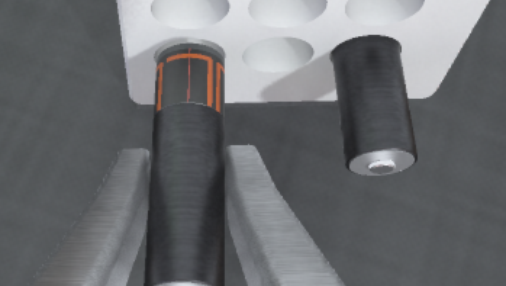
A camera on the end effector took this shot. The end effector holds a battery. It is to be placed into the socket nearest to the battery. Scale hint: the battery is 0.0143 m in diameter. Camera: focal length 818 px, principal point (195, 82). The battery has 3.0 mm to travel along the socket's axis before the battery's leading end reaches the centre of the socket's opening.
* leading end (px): (190, 62)
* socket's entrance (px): (189, 56)
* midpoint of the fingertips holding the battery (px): (187, 169)
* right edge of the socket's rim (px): (225, 55)
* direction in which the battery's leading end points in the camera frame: [0.02, -0.83, 0.55]
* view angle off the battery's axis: 55°
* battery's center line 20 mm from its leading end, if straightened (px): (193, 150)
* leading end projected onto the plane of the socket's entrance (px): (190, 49)
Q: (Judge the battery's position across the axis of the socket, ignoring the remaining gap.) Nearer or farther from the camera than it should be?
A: nearer
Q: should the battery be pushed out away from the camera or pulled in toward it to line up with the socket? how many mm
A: pushed out away from the camera, 3.0 mm
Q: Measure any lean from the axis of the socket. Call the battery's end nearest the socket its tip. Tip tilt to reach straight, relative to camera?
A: 6° toward the camera.
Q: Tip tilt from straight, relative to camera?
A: 6° away from the camera.
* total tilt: 7°
